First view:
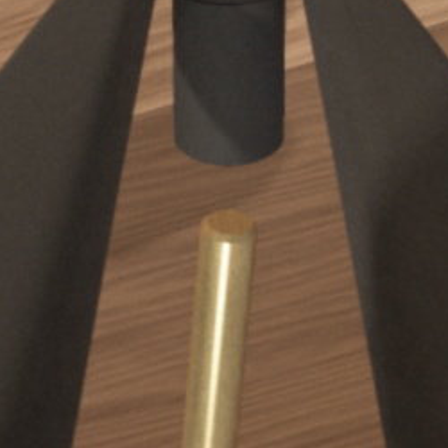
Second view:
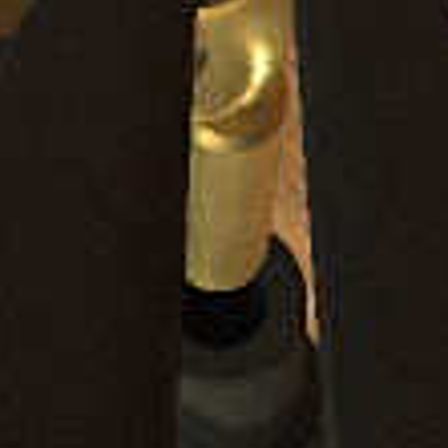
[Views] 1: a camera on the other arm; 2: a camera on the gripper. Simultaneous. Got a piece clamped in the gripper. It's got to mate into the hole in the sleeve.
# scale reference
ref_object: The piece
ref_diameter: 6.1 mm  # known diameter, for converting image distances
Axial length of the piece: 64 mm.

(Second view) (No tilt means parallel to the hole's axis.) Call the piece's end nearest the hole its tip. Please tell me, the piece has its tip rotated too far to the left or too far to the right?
Too far to the left.

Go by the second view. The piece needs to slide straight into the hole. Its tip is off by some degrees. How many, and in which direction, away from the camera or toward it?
5 degrees, away from the camera.

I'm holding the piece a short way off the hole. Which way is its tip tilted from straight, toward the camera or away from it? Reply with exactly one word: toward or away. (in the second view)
away

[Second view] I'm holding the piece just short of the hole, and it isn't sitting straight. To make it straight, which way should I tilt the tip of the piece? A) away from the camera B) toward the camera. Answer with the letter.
B
